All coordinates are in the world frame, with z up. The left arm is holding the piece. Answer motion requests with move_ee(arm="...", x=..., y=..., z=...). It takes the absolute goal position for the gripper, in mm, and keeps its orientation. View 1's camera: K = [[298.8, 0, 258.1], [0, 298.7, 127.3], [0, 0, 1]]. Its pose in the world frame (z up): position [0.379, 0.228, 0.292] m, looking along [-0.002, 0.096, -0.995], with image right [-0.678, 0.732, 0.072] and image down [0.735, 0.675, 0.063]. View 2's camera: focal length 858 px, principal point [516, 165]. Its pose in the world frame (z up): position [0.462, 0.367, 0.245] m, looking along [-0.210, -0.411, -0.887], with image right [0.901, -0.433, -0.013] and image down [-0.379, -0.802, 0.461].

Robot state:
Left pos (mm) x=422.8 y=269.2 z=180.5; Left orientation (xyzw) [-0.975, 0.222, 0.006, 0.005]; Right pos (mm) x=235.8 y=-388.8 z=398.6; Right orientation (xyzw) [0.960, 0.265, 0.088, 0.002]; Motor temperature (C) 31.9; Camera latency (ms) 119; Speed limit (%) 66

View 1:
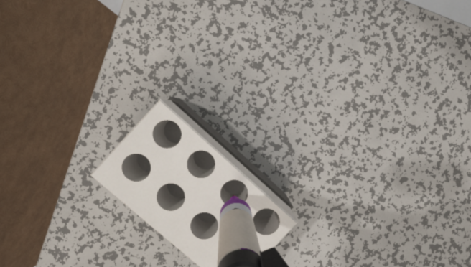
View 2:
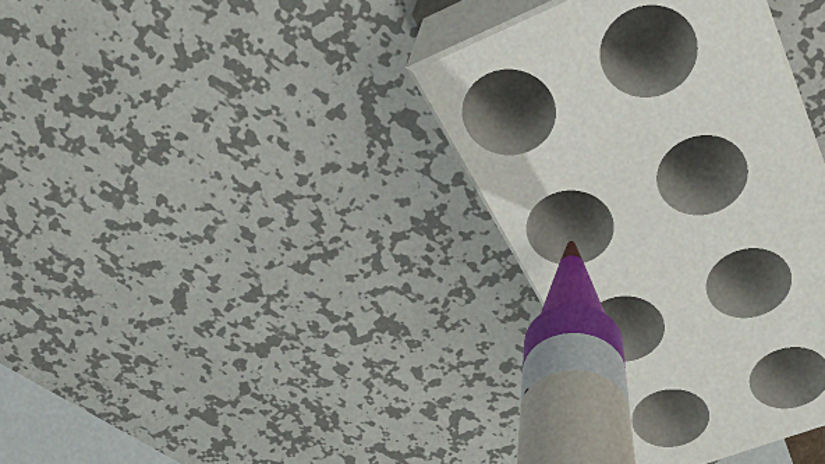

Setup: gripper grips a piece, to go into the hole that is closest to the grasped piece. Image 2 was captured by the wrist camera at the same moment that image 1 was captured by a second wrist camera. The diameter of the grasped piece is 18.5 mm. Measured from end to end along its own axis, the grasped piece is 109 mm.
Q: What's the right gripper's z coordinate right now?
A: 398.6
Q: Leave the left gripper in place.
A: move_ee(arm="left", x=422.8, y=269.2, z=180.5)
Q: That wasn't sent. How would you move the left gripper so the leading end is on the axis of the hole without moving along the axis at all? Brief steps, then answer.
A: Now at x=422.8 y=269.2 z=180.5
Move by x=0.0 y=0.1 z=0.0
x: 422.8 + 0.0 = 422.8
y: 269.2 + 0.1 = 269.3
z: 180.5 + 0.0 = 180.5
=> move_ee(arm="left", x=422.8, y=269.3, z=180.5)
